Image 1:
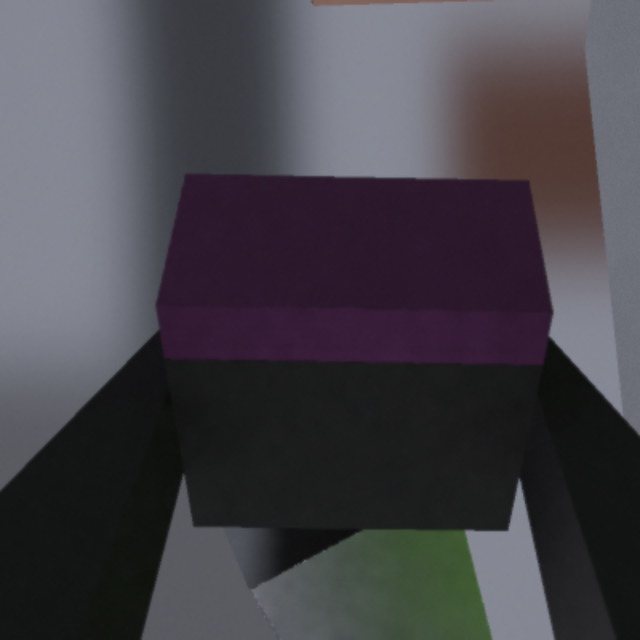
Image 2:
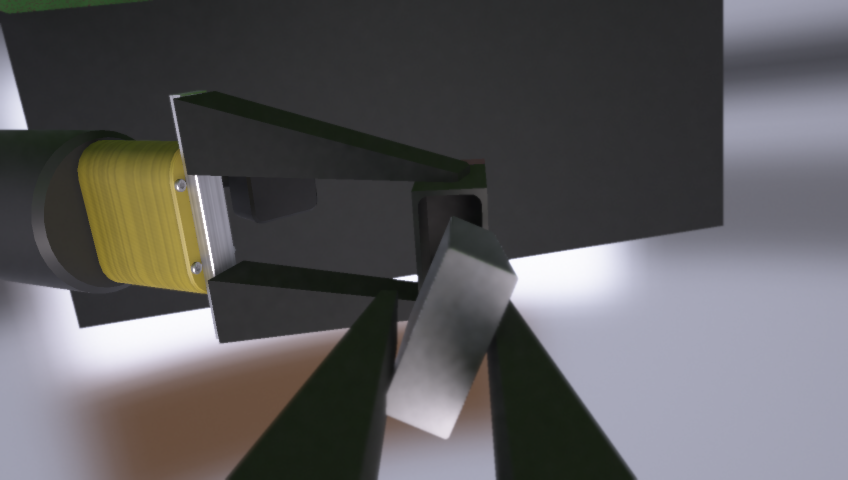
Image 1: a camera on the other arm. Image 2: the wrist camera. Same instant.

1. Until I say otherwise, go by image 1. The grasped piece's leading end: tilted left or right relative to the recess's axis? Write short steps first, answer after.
Leading end at (334, 499)
30 mm back along its center line: (373, 593)
If it were straight, that would be at (334, 600)
The difference has a component of 38.1 px right
At about 5.82 px/mm, that's 38.1 / 5.82 = 6.5 mm
Its rear end leans asin(6.5 / 30) = 13° that way, so its leading end points left
Answer: left
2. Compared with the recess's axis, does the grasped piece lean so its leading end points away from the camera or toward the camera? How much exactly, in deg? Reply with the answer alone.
2 degrees toward
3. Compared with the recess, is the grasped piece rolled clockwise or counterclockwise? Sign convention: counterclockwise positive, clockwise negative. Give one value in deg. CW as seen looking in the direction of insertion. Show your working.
Across its leading end, its midline runs from (233, 553) to (432, 448)
Matched to the recess, that would run from (227, 511) to (445, 487)
So it's rolled about 25° clockwise
Answer: -25
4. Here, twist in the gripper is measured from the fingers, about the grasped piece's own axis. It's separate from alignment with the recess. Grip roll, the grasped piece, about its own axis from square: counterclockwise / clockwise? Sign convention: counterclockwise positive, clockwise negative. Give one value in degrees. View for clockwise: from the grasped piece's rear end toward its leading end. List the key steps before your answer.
Across its leading end, its midline runs from (233, 553) to (432, 448)
Square in the fingers, that would run from (227, 519) to (444, 479)
So it's rolled about 21° clockwise
Answer: -21
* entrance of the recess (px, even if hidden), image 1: (352, 459)
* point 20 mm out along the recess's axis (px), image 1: (351, 535)
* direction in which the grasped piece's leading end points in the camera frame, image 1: [-0.19, -0.70, -0.68]
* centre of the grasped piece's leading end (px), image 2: (451, 275)
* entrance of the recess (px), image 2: (452, 255)
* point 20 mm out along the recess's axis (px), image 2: (450, 280)
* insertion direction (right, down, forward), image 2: [0.07, -0.33, 0.94]
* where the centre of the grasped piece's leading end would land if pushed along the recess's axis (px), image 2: (452, 263)
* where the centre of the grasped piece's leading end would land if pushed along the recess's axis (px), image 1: (334, 459)
